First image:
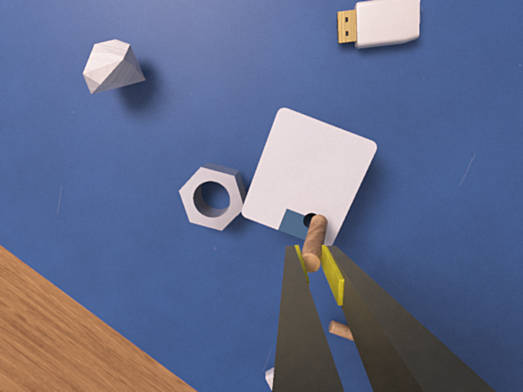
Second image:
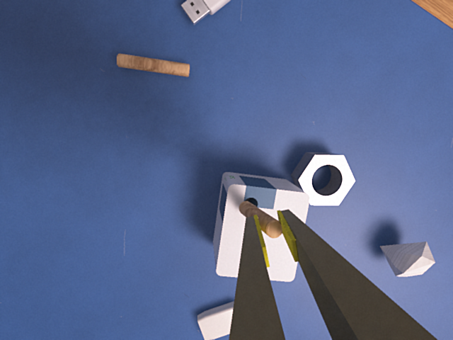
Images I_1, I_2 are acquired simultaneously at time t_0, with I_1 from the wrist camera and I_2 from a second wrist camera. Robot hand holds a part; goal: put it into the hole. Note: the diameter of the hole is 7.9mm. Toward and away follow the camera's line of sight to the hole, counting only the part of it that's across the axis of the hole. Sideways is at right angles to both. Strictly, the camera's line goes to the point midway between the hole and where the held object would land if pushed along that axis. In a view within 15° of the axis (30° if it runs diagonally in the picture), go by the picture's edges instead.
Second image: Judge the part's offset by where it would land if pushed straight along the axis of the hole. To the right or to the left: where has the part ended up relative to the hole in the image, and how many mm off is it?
To the left, 3.5 mm
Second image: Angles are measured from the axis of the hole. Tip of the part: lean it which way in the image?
Right
